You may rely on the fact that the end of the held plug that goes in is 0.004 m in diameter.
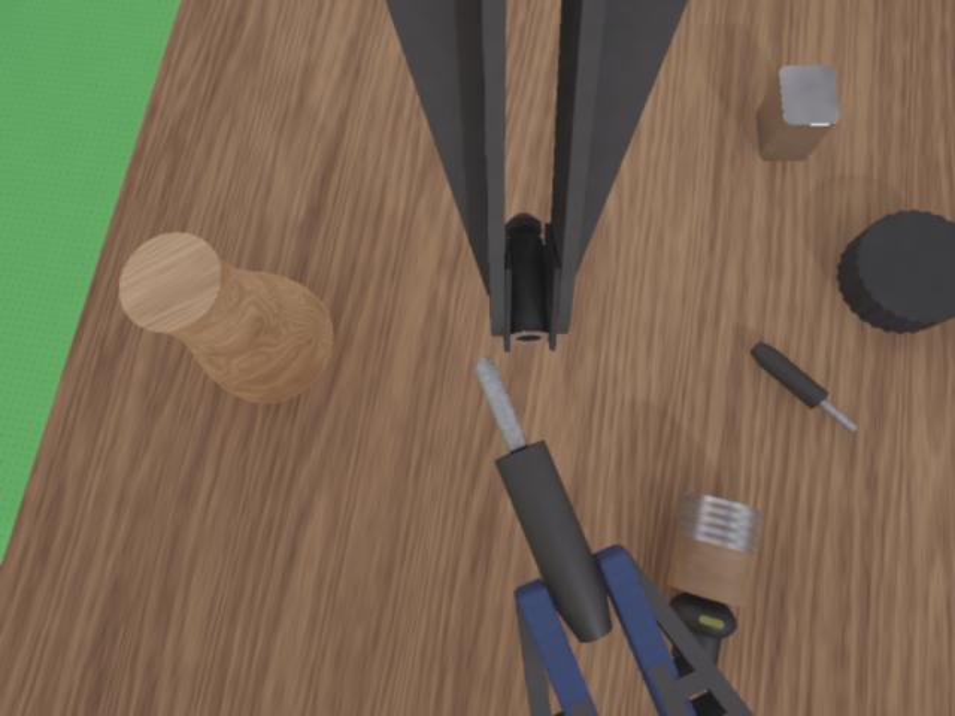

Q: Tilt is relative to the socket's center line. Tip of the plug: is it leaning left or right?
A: Left.

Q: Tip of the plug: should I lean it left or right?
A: Right.

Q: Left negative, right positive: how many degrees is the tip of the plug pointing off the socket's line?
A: -20°

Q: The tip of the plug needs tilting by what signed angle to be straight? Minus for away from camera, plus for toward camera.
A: -7°

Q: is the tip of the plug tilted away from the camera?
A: no

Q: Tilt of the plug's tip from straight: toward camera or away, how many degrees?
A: Toward, 7°

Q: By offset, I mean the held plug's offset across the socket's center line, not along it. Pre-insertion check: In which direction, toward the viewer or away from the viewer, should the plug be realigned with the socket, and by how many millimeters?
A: Toward the viewer, 2.4 mm

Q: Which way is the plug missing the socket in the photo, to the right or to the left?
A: It's missing it to the left.

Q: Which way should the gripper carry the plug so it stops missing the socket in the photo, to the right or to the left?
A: It should carry it to the right.
